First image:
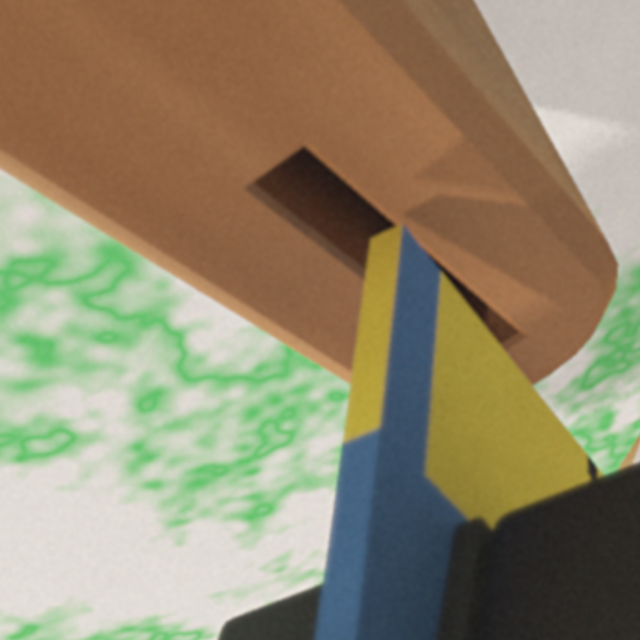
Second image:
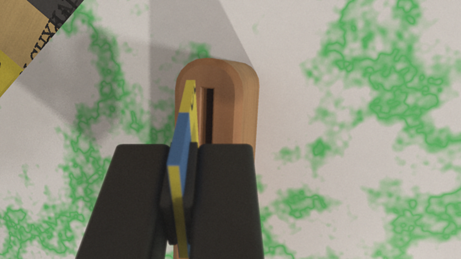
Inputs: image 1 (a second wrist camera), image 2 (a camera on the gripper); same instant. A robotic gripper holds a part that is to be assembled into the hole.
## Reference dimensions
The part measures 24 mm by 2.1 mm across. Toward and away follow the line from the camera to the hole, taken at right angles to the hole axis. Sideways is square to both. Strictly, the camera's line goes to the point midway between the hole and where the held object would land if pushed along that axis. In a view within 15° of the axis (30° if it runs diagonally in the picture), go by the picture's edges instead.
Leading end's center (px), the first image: (501, 369)
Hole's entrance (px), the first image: (407, 272)
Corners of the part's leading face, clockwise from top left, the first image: (371, 236), (403, 221), (607, 477), (580, 488)
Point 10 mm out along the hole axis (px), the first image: (467, 402)
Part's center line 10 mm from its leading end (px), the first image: (498, 491)
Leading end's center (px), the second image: (193, 122)
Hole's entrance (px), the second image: (206, 133)
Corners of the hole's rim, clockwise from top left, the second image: (201, 88), (213, 88), (210, 176), (199, 174)
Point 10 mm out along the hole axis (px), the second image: (195, 140)
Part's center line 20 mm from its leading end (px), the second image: (186, 172)
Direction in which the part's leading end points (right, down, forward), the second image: [-0.01, -0.55, 0.84]
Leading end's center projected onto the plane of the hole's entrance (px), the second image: (201, 118)
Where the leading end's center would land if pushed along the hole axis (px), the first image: (461, 286)
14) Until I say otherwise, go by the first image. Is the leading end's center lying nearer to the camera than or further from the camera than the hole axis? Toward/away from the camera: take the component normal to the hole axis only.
Further
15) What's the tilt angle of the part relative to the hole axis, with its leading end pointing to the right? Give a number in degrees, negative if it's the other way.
19
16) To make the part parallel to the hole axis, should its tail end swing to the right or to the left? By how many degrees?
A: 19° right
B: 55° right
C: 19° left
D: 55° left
A
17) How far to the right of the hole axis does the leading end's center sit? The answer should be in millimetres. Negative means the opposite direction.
3
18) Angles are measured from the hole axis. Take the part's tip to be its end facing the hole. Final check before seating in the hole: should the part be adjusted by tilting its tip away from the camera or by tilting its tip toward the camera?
It should be adjusted by tilting its tip 18° toward the camera.
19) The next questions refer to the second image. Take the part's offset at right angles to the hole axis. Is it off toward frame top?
Yes
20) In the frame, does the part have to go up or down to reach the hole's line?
It has to go down in the frame.
